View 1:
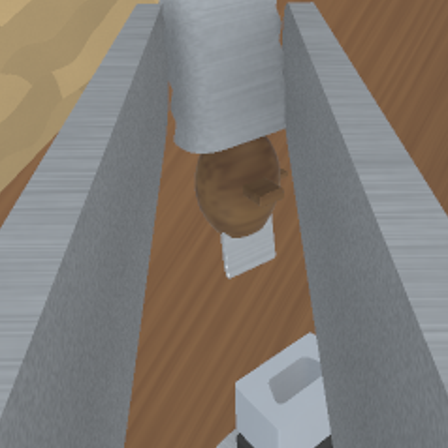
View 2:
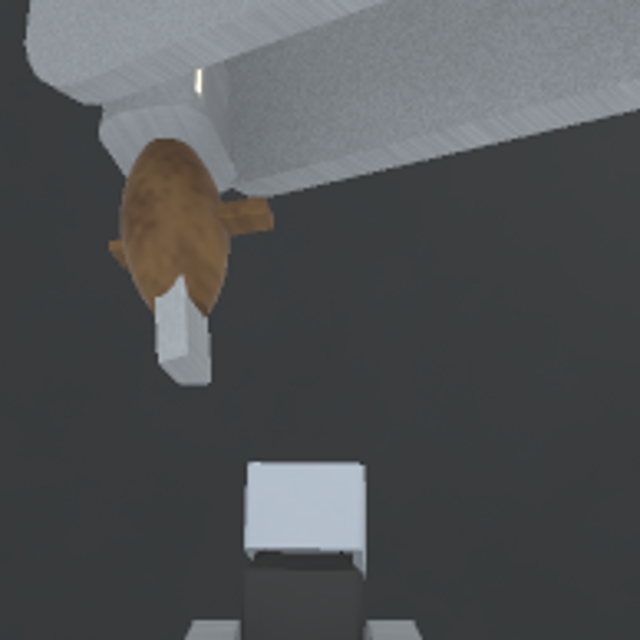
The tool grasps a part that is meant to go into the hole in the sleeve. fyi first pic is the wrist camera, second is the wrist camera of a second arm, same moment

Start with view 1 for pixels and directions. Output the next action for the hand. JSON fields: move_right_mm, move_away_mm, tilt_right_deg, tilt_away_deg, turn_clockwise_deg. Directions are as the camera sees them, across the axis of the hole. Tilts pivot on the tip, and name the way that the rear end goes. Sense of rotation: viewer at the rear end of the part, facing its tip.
{"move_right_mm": 6.2, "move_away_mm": -9.0, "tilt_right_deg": 4, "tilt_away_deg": -5, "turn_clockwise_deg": -7}
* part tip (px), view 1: (247, 263)
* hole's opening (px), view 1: (296, 377)
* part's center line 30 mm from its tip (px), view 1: (225, 55)
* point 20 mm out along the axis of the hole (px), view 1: (294, 239)
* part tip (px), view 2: (184, 371)
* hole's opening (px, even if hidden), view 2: (310, 485)
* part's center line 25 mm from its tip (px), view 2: (167, 100)
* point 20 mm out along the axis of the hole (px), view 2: (317, 251)
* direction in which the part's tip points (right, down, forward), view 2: [0.08, 0.97, -0.21]
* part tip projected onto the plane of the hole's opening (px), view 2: (177, 486)
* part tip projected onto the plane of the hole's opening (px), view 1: (248, 324)

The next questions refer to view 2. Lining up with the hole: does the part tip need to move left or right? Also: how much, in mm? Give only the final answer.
right, 10.7 mm
